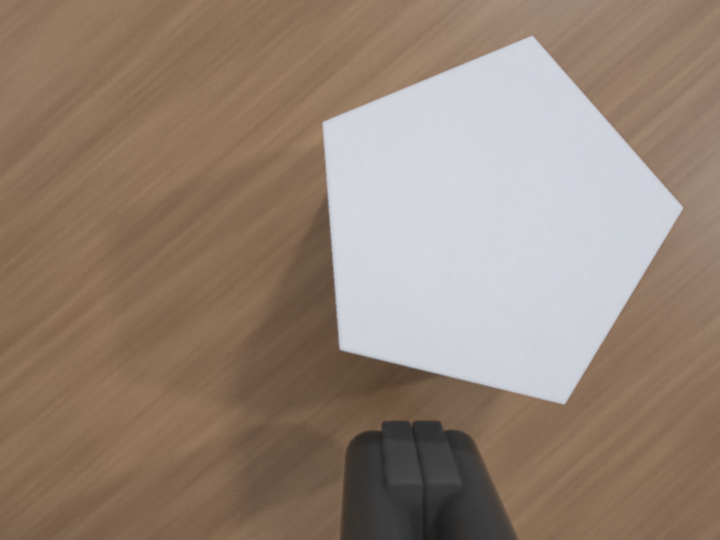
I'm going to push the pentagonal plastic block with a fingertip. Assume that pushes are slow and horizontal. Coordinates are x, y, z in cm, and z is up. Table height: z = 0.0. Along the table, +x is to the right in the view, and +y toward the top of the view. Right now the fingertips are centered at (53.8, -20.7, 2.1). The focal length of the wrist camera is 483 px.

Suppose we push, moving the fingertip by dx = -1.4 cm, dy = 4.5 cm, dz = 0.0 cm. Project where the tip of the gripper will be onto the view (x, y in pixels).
(350, 258)

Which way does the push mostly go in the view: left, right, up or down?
up

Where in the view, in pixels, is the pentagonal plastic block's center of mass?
(463, 234)

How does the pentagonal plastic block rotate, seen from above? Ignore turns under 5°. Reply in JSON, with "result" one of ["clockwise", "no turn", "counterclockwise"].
{"result": "clockwise"}
